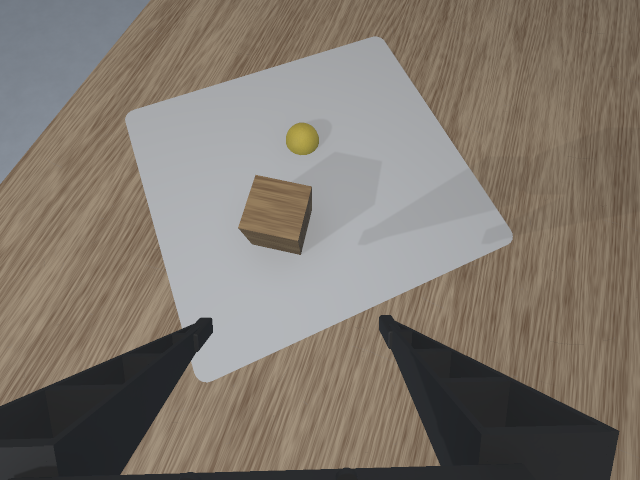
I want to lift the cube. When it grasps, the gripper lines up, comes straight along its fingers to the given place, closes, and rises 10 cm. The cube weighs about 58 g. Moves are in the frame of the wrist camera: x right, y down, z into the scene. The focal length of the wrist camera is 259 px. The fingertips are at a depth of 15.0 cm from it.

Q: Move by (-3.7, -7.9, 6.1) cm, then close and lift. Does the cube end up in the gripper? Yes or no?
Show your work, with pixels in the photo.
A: Open fingertips: (197, 203) and (316, 203)
Their height above the table: 3.5 cm
Way in: clear.
The fingers overlap it by 1.4 cm from their tips.
Width at the pads: 4.5 cm
Once gripped, the pads press on it head-on.
Weight: about 58 g
Center of mass: (279, 217)
The pads can hold that.
Answer: Yes
